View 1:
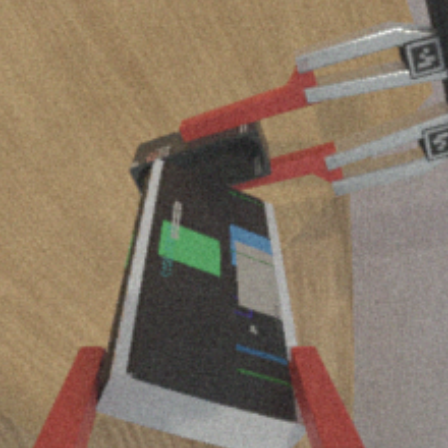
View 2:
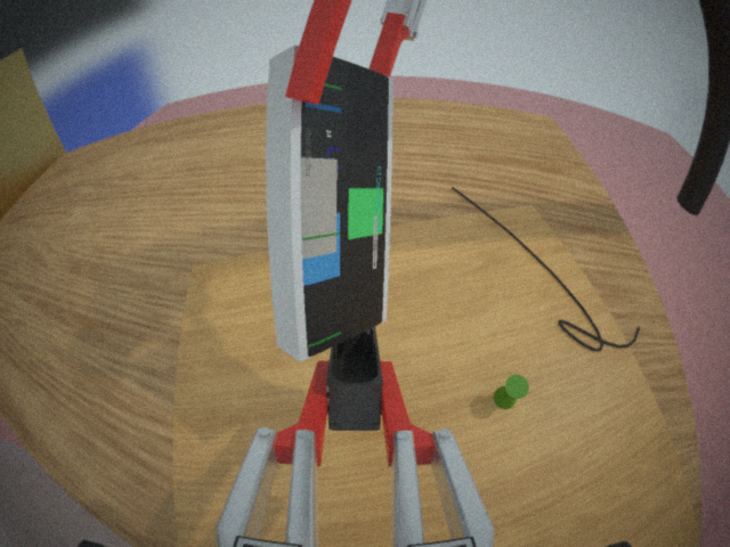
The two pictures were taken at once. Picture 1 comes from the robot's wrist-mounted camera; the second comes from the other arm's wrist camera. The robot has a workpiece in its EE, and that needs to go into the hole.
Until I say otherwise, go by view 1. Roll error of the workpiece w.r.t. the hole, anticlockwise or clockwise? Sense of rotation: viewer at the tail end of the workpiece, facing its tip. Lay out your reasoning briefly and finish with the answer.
Across its tip, its midline runs from (147, 174) to (263, 219)
Matched to the hole, that would run from (148, 215) to (267, 178)
So it's rolled about 44° clockwise
Answer: Clockwise
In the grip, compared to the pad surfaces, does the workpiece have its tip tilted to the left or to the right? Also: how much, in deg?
Right, 1°
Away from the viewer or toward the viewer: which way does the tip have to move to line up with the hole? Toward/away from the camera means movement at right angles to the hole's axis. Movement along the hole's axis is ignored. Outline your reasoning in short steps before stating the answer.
View 1: tip at (206, 197), hole at (199, 171)
View 2: tip at (336, 332), hole at (354, 349)
Let g be the gap along the axis, d the offset away from view 1's camera, and s the offset to the right in view 1
s ≈ 4.4 mm
In view 1 it looks 11.2 mm out along the axis: 0.46 g + 0.89 d - 0.02 s = 11.2
In view 2 it looks 8.0 mm out along the axis: 0.88 g + 0.21 d - 0.43 s = 8.0
Solving: g = 9.4 mm, d = 7.8 mm
Answer: Toward
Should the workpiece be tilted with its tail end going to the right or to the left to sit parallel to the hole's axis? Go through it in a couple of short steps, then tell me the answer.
Tip at (206, 197)
50 mm back along its center line: (205, 263)
If it were straight, that would be at (199, 264)
The difference has a component of 5.0 px to the right
At about 2.69 px/mm, that's 5.0 / 2.69 = 1.9 mm
Its tail end leans asin(1.9 / 50) = 2° that way, so its tip points to the left
Answer: Left
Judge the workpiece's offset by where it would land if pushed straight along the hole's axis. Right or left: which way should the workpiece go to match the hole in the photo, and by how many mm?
Left, 4.4 mm
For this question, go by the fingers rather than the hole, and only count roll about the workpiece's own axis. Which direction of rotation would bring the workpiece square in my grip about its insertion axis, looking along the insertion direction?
Counterclockwise
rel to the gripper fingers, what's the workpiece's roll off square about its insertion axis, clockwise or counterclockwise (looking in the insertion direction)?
clockwise
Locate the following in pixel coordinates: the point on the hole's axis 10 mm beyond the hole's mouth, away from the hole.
(198, 181)
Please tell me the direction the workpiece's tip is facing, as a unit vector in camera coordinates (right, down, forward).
[-0.02, -0.47, 0.88]
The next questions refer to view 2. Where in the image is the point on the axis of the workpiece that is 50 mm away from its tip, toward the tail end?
(335, 230)
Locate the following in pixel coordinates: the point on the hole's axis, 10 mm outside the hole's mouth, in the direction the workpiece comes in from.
(354, 331)
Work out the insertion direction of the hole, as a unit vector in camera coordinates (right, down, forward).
[-0.02, 0.97, 0.26]
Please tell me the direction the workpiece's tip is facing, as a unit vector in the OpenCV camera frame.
[-0.02, 0.96, 0.29]
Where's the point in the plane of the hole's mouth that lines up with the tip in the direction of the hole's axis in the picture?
(336, 349)
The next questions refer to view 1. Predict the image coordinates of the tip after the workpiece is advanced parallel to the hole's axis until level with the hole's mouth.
(207, 187)
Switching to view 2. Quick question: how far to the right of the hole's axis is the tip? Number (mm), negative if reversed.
-9.0
